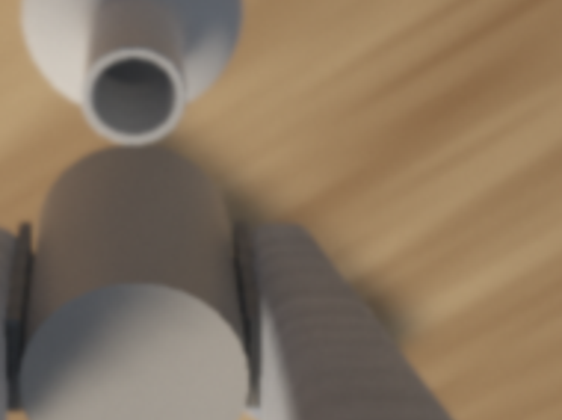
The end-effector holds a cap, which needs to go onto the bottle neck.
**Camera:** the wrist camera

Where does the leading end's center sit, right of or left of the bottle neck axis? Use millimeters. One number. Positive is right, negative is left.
-0.1
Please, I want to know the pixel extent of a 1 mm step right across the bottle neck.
9.5
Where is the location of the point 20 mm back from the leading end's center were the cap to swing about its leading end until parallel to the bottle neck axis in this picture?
[134, 365]
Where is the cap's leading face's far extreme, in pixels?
[133, 311]
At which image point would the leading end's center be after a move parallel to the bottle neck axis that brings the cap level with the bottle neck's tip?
[132, 128]
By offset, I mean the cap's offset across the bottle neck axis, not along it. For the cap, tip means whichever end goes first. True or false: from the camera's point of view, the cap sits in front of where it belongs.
False
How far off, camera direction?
3.7 mm too far from the camera.
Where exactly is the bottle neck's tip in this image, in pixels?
[133, 96]
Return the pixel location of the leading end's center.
[133, 228]
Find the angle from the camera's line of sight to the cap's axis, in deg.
31°
